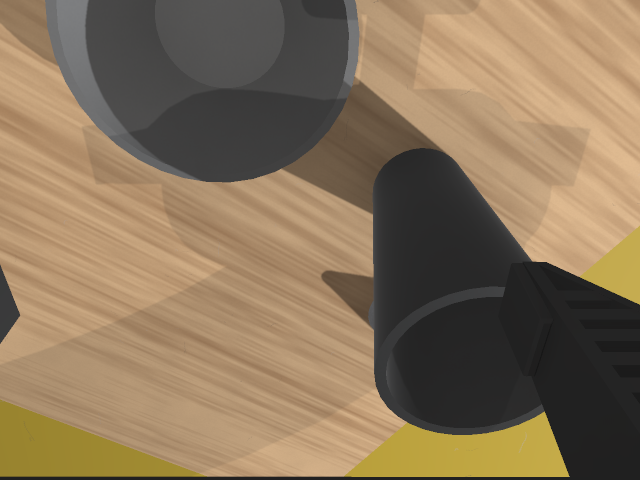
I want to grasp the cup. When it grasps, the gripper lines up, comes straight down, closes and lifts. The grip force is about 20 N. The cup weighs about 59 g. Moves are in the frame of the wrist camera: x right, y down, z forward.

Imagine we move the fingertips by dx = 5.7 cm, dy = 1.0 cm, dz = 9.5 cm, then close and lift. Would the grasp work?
Yes.

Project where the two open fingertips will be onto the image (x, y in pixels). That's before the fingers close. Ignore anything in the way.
(332, 293) and (574, 293)

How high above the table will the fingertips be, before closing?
7.8 cm
